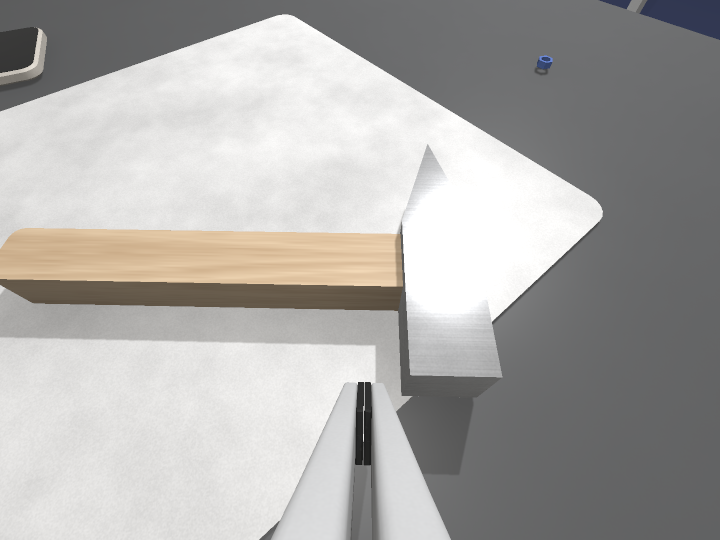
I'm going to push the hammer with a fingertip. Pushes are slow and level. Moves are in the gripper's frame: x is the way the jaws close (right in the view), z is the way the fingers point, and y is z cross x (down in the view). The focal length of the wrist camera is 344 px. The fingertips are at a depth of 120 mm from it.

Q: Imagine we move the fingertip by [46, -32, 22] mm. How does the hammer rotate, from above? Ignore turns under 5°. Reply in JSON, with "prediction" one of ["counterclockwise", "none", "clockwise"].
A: {"prediction": "counterclockwise"}
